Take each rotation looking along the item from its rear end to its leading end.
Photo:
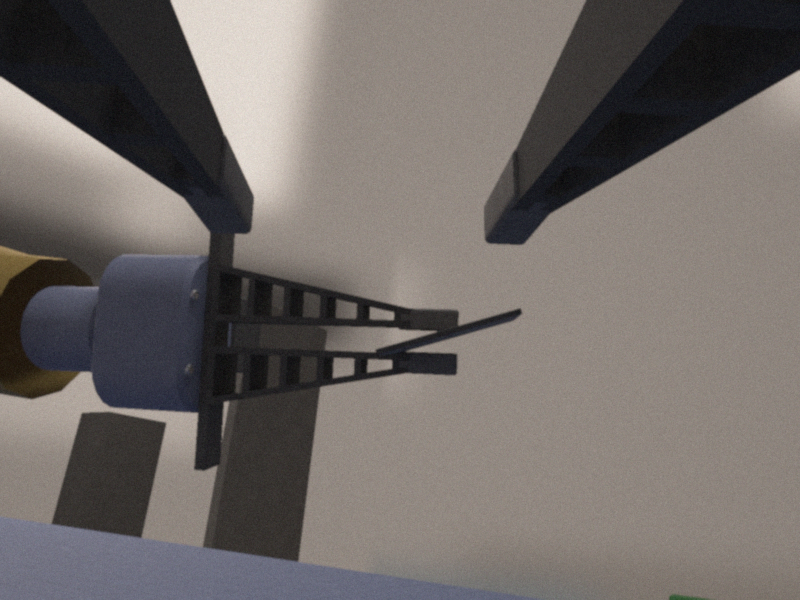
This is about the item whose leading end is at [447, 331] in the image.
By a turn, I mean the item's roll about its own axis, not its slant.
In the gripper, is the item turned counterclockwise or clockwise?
clockwise
